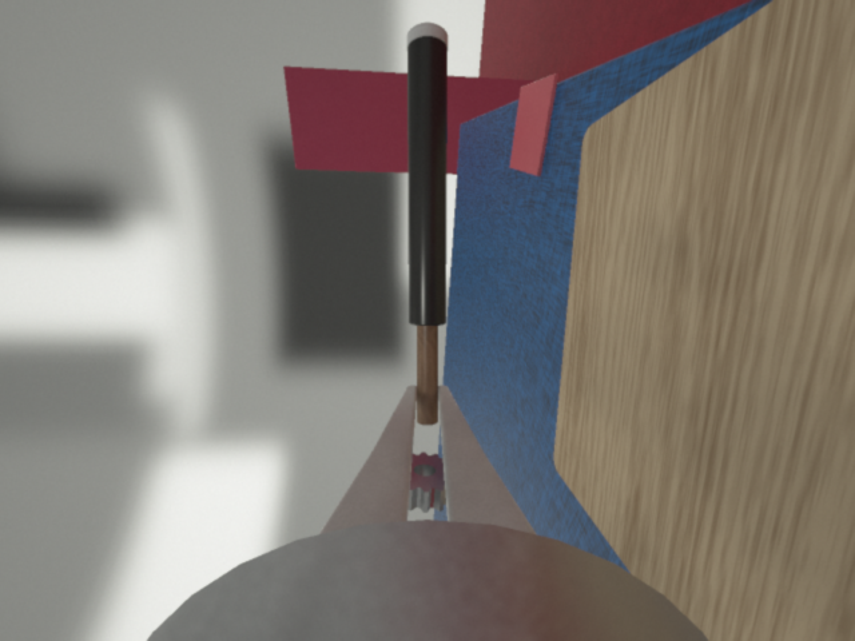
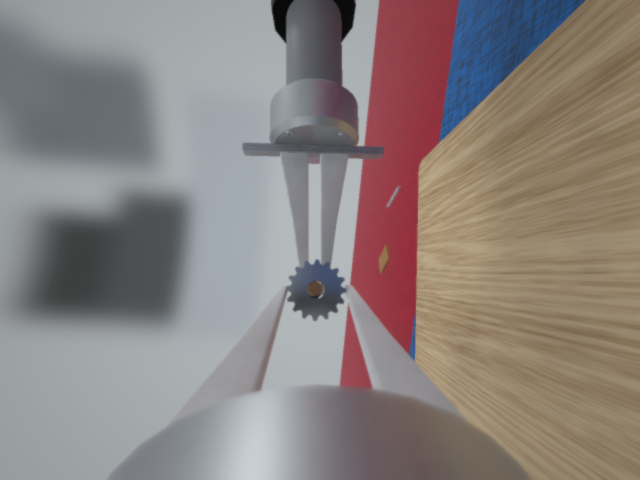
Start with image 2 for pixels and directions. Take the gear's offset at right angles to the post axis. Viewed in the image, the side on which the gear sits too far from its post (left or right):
Left
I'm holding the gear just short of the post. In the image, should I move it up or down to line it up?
up
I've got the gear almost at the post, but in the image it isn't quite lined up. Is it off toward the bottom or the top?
bottom
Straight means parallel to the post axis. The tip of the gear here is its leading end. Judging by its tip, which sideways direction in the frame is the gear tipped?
Right
